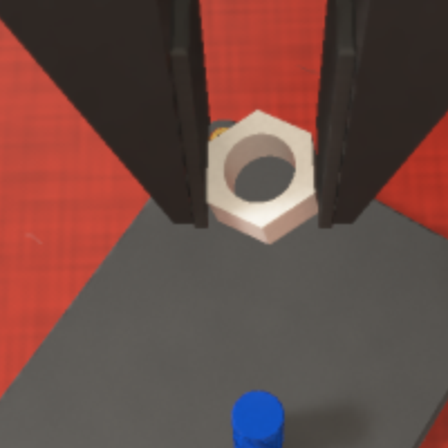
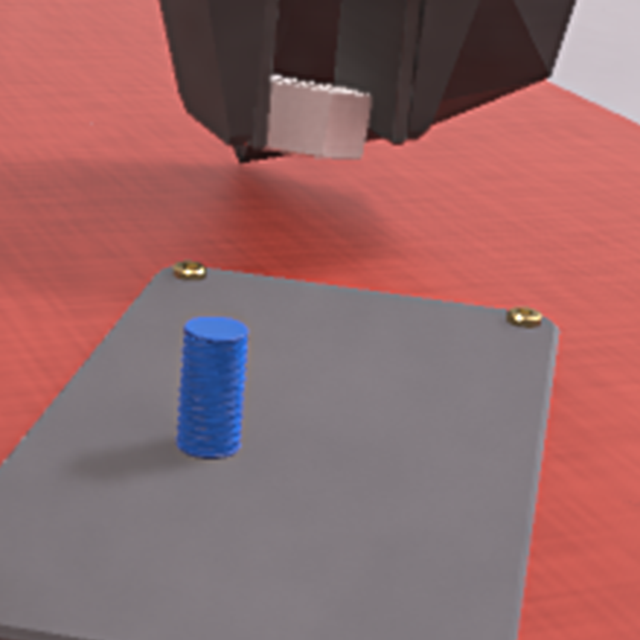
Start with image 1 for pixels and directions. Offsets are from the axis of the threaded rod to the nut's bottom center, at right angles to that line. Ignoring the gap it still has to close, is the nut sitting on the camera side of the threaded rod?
No
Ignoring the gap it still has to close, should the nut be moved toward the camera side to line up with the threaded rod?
Yes
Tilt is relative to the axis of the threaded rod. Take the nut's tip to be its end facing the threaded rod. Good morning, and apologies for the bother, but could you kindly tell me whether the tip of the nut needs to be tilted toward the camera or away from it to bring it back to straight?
Toward
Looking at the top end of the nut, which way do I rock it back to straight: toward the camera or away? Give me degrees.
Away from the camera, 8°
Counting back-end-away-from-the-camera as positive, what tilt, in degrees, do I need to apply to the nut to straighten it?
8 degrees
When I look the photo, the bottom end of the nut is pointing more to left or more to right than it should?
right
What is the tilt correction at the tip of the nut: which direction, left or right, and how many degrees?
Left, 8°
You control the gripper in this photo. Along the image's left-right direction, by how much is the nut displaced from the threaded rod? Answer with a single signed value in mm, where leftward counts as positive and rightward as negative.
-1.4 mm
